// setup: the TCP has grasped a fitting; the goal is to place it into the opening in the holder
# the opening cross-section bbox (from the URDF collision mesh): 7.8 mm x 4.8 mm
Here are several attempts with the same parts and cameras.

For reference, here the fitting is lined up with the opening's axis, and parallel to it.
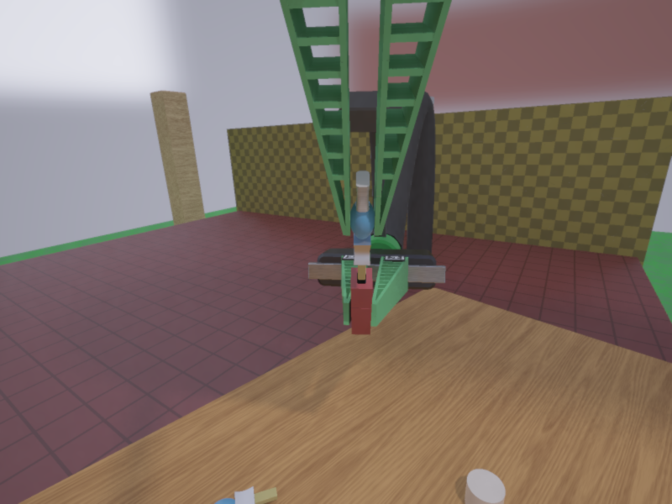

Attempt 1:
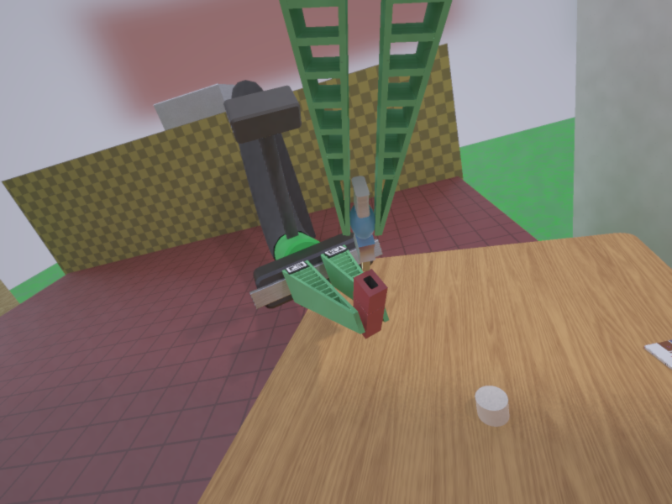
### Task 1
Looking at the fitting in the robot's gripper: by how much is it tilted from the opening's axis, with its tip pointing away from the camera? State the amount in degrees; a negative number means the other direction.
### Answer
7.5

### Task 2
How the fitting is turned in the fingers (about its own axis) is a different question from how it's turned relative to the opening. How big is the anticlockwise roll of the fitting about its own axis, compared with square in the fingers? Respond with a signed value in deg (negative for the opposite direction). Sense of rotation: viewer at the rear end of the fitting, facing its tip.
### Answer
12.2

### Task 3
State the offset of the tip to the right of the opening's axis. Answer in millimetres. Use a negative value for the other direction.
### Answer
-3.3
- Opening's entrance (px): (370,282)
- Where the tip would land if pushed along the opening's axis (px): (365,266)

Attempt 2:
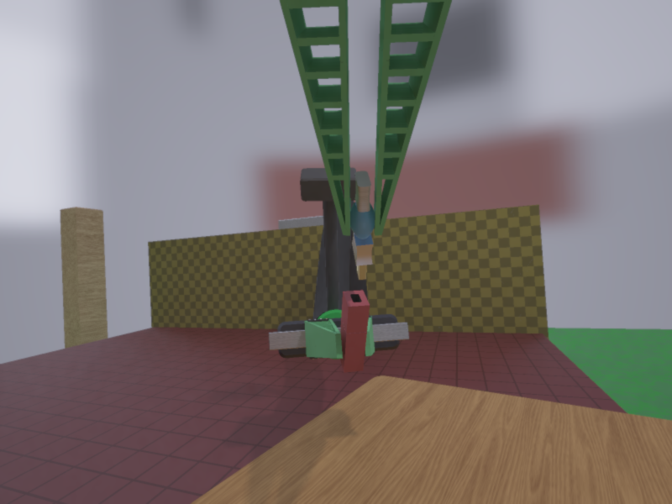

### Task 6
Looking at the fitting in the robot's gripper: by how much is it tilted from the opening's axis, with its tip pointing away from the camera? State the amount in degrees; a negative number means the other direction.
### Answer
20.5

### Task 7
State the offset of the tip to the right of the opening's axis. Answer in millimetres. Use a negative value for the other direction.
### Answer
1.9
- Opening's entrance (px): (355,298)
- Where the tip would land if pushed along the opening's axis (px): (359,294)

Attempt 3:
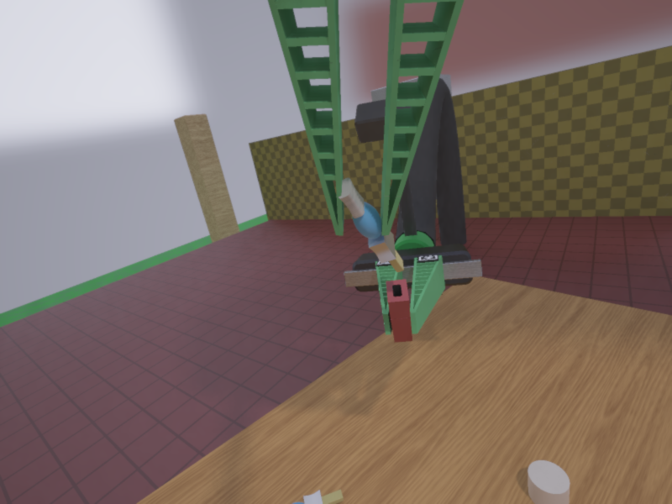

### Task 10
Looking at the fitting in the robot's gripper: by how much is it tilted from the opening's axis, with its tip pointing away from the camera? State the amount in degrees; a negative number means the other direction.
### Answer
3.0

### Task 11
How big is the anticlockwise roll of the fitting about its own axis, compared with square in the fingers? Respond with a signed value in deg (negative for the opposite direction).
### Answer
1.2

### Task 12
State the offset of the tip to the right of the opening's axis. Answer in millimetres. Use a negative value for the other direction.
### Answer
2.7
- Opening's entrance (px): (397,290)
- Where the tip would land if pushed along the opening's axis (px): (402,287)

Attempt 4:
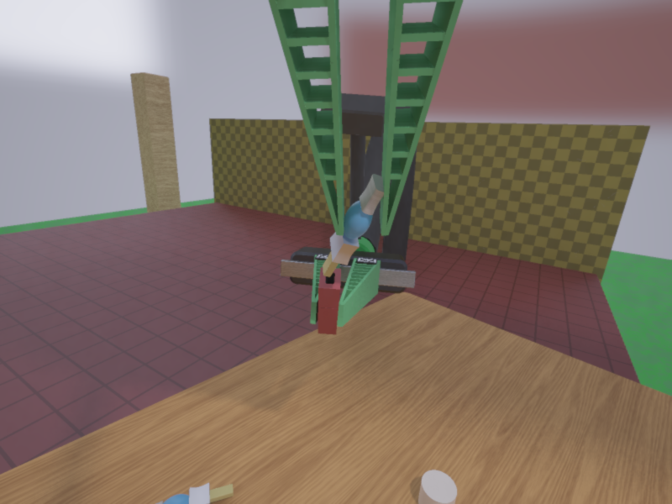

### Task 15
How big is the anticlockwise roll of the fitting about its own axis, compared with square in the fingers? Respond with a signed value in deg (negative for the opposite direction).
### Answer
8.1

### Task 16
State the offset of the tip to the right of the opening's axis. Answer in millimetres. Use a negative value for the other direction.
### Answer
-2.1
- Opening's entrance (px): (330,278)
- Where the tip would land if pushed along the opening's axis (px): (326,279)

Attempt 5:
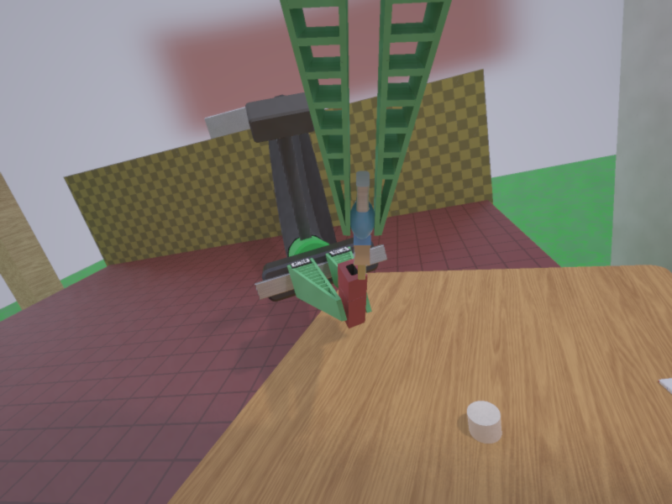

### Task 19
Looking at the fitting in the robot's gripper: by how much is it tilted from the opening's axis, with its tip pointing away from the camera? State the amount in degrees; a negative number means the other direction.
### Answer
0.5

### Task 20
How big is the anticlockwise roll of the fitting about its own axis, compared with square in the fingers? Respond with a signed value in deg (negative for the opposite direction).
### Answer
0.0

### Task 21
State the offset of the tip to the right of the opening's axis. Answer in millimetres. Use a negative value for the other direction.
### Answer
4.8
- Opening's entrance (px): (352,269)
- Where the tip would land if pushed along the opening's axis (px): (361,278)

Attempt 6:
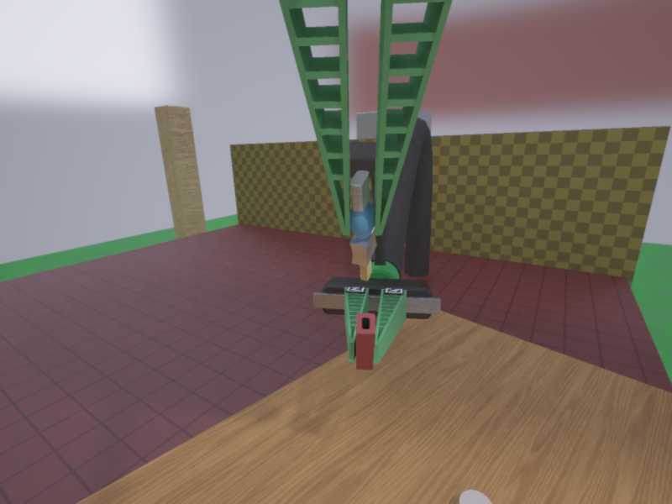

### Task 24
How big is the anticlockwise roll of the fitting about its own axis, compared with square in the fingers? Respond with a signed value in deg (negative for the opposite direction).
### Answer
-18.7

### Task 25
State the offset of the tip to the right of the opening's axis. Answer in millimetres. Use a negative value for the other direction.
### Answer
-0.8
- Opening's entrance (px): (365,323)
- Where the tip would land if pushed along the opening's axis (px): (364,321)

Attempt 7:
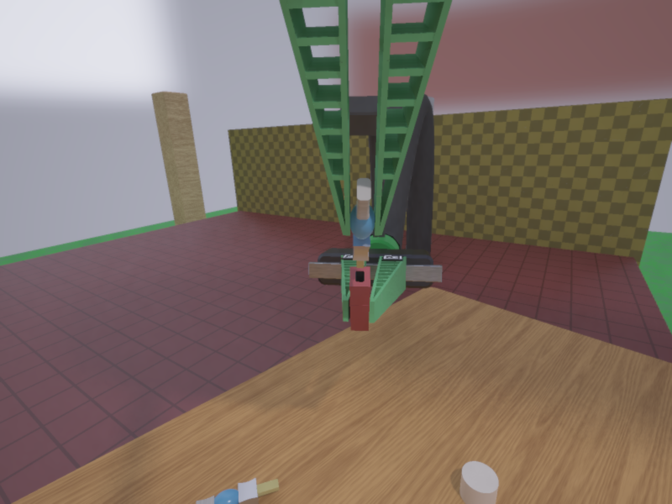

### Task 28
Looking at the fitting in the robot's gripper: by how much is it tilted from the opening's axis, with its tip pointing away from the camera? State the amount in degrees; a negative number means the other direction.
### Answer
13.5

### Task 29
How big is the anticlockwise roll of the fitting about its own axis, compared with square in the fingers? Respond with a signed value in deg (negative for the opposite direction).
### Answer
-0.1

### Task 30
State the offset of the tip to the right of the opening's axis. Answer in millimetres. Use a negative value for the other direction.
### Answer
0.0
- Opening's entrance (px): (359,276)
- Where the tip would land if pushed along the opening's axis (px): (359,274)
